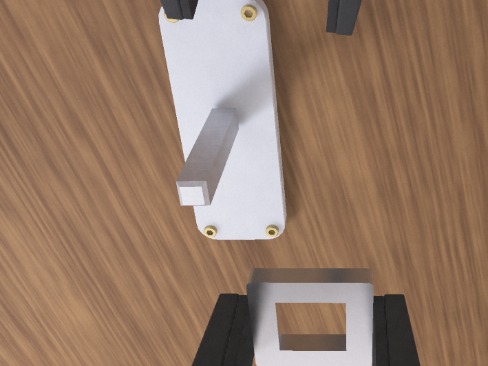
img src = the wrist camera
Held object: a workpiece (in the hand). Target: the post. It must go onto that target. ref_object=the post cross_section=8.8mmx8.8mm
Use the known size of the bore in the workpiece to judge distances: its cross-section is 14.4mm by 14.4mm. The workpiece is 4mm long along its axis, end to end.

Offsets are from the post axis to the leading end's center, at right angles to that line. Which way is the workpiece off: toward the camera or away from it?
Toward the camera, 12.2 mm.

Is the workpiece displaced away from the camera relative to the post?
No

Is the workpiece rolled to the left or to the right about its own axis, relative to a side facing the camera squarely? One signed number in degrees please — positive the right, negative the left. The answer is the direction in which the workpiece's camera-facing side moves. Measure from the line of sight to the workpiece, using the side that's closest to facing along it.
-5.2
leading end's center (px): (313, 311)
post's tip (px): (192, 196)
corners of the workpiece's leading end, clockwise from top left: (249, 267), (372, 267), (371, 351), (259, 350)
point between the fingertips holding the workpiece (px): (312, 319)
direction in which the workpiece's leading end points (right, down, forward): [0.02, -0.46, 0.89]
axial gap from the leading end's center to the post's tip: 43.1 mm
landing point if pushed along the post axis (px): (322, 191)
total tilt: 0.0°
